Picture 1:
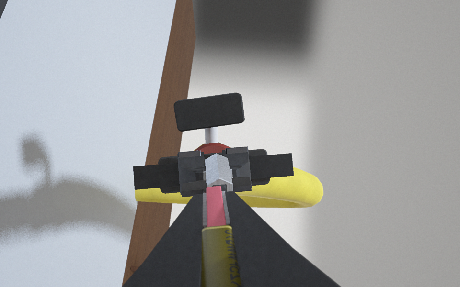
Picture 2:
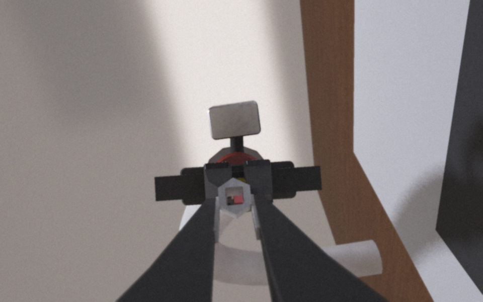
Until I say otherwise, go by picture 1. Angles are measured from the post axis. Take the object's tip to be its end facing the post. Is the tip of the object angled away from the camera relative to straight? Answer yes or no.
yes
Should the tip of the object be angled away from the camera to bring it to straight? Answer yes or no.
no
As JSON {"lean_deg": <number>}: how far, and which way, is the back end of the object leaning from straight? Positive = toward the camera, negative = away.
{"lean_deg": 12.7}
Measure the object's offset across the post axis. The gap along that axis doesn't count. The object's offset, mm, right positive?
2.7 mm
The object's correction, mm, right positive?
-2.7 mm
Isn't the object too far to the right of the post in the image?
Yes
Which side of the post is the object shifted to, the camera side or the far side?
The far side, 2.6 mm.
